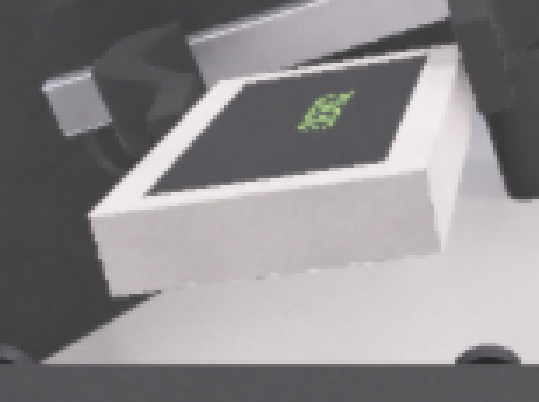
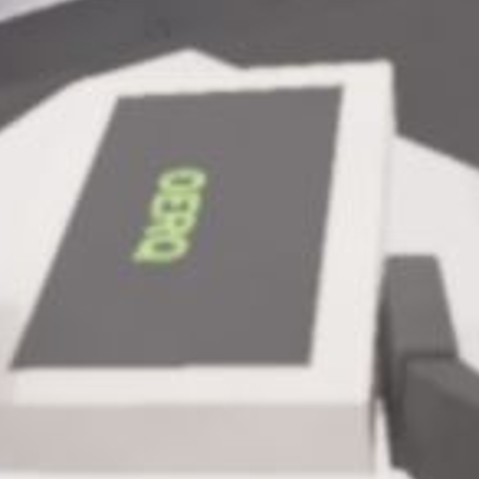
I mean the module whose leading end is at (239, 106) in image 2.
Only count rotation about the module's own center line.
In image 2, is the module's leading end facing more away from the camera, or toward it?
Away
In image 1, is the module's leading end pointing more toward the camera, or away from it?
Toward
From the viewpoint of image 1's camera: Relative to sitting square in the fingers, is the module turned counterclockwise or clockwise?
Clockwise
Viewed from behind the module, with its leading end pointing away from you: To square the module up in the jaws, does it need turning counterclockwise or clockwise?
Clockwise
